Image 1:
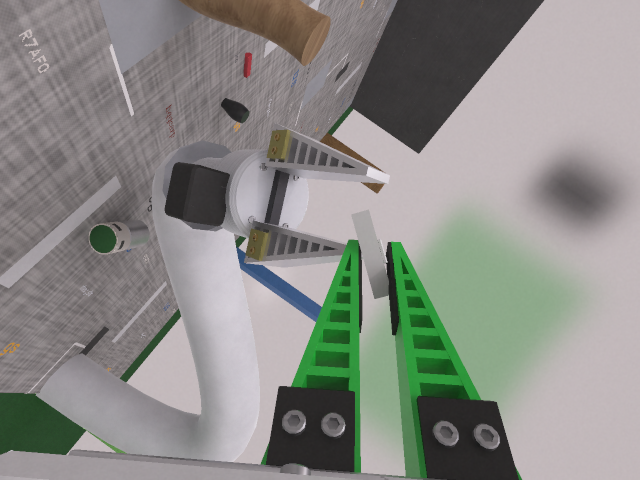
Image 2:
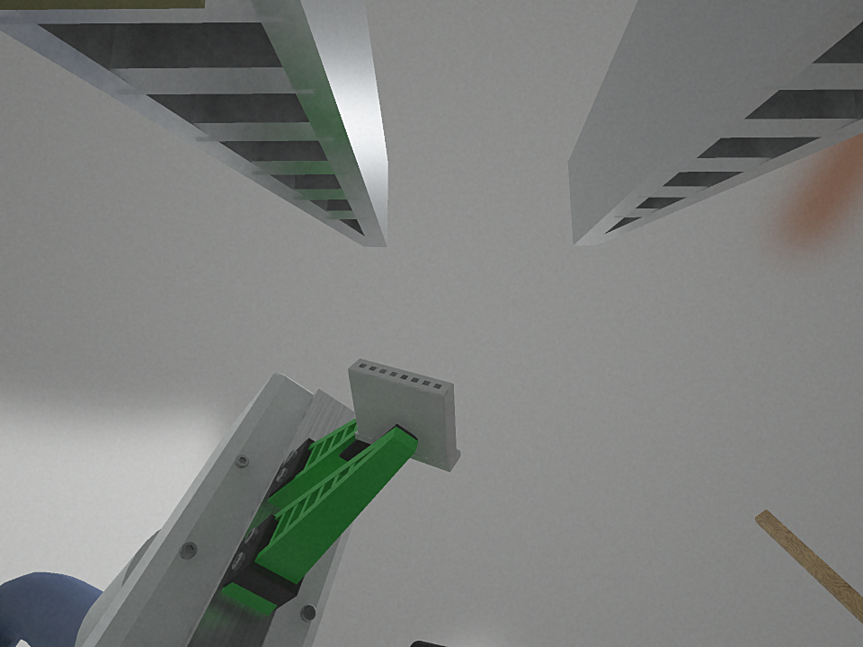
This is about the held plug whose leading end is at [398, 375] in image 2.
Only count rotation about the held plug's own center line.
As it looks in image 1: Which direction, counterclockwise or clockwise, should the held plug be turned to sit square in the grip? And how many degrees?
18° clockwise

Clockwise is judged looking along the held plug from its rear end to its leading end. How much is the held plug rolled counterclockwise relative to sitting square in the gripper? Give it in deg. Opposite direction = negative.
18
